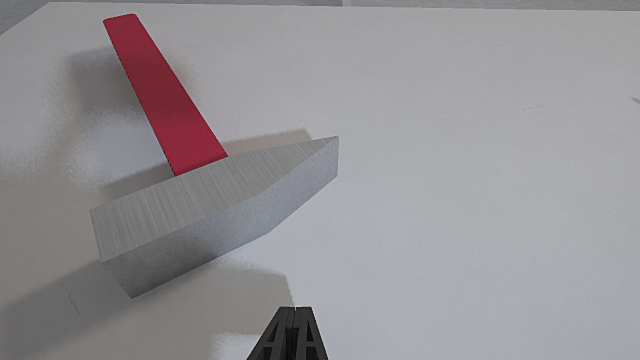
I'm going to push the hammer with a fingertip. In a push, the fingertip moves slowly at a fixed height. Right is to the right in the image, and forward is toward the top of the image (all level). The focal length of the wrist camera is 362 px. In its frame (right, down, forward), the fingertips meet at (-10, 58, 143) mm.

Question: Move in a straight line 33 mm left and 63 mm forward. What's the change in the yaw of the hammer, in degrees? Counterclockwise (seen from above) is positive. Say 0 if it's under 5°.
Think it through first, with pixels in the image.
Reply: The push goes from (295, 327) to (238, 203).
In the image, it goes mostly up.
The center of mass is at (206, 191).
The push's line passes right of the center of mass.
Pushing up, right of the center of mass, turns it counterclockwise.
Answer: 8

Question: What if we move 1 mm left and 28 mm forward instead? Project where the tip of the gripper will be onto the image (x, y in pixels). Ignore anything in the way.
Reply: (296, 265)

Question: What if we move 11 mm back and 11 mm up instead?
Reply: (292, 348)

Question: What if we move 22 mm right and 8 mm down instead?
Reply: (350, 334)
